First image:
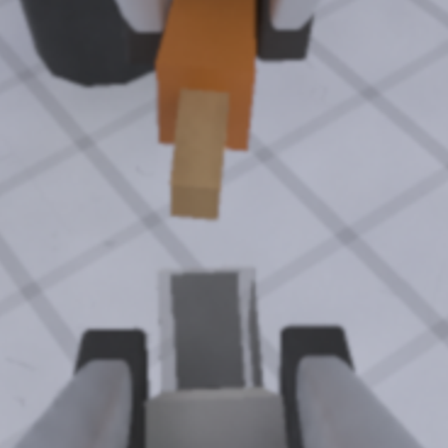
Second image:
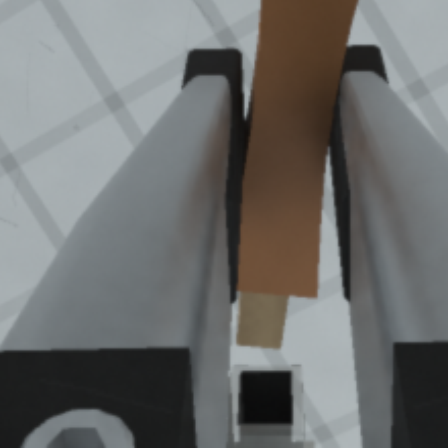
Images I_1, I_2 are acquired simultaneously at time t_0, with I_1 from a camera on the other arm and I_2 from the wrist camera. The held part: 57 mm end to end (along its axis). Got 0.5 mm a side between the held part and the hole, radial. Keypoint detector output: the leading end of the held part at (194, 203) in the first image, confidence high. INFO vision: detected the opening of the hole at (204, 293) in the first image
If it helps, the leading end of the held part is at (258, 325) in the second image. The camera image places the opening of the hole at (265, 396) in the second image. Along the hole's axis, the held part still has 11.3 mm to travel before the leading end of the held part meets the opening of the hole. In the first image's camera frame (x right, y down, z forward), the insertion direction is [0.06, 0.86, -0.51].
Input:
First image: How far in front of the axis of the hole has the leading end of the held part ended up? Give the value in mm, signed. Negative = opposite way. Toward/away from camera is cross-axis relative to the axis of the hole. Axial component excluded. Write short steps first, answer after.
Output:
The first image: tip at (194, 203), hole at (204, 293)
The second image: tip at (258, 325), hole at (265, 396)
Let g be the gap along the axis, d the offset away from the first image's camera, and s the offset to the right in the first image
s ≈ -0.5 mm
In the first image it looks 10.1 mm out along the axis: 0.89 g - 0.46 d = 10.1
In the second image it looks 8.2 mm out along the axis: 0.73 g + 0.68 d - 0.06 s = 8.2
Solving: g = 11.3 mm, d = -0.1 mm
Answer: 0.1
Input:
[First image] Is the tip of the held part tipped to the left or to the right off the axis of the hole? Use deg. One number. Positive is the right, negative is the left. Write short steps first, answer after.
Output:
Tip at (194, 203)
20 mm back along its center line: (210, 56)
If it were straight, that would be at (186, 62)
The difference has a component of 23.7 px to the right
At about 8.34 px/mm, that's 23.7 / 8.34 = 2.8 mm
Its rear end leans asin(2.8 / 20) = 8° that way, so its tip points to the left
Answer: -8
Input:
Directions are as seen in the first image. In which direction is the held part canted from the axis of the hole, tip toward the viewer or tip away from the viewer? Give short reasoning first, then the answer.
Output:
Tip at (194, 203)
20 mm back along its center line: (210, 56)
If it were straight, that would be at (186, 62)
The difference has a component of 5.8 px toward the viewer
At about 5.33 px/mm, that's 5.8 / 5.33 = 1.1 mm
Its rear end leans asin(1.1 / 20) = 3° that way, so its tip points away from the viewer
Answer: Away
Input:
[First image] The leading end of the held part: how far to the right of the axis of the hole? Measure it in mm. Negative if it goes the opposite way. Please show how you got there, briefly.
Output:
Tip at (194, 203), hole at (204, 293)
Gap along the axis ≈ 11.3 mm
Pushed straight in, it lands at (199, 293)
Its miss has a component of 4.9 px to the left
Scale that way ≈ 9.42 px/mm
Offset = 4.9 / 9.42 = 0.5 mm
Answer: -0.5
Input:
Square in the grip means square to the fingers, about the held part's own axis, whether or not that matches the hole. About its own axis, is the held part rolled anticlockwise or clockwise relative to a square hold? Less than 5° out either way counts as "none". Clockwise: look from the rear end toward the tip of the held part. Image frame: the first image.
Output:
none
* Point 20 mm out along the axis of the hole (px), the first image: (195, 139)
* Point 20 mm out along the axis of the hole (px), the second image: (260, 266)
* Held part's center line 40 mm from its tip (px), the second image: (297, 43)
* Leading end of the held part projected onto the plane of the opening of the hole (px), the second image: (261, 397)
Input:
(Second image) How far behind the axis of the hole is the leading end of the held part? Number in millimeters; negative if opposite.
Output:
-0.1
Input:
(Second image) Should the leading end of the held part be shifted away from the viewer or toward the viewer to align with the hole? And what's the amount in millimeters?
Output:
Away, 0.1 mm
